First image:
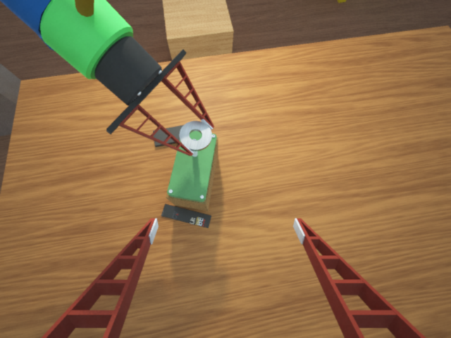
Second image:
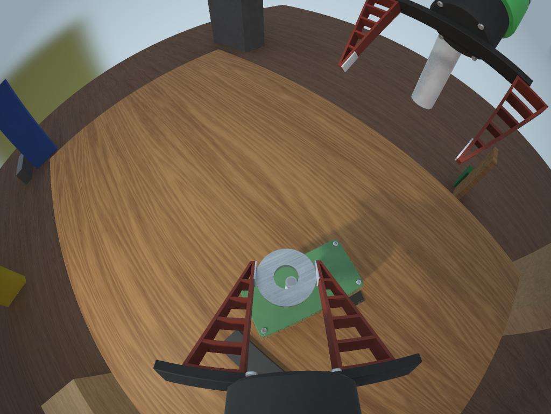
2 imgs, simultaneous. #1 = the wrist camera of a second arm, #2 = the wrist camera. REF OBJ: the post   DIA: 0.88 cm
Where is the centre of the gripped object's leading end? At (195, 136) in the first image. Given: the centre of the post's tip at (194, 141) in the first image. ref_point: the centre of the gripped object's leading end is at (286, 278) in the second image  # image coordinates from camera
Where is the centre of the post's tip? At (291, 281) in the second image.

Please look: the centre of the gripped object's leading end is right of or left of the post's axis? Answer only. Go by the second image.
left
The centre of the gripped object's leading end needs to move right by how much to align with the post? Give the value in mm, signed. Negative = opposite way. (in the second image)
3.9
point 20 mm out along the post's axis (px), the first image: (193, 134)
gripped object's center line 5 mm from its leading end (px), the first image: (195, 134)
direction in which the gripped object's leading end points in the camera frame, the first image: [-0.08, 0.32, 0.94]
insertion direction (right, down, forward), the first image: [-0.07, 0.31, 0.95]
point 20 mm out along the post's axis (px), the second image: (292, 274)
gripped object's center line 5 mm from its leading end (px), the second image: (286, 276)
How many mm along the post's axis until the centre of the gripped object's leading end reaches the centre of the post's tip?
Can't tell exactly from this far: about 0 to 15 mm. A closer look would help.
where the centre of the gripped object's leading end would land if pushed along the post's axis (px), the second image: (286, 281)
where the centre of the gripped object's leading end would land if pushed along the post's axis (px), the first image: (195, 139)
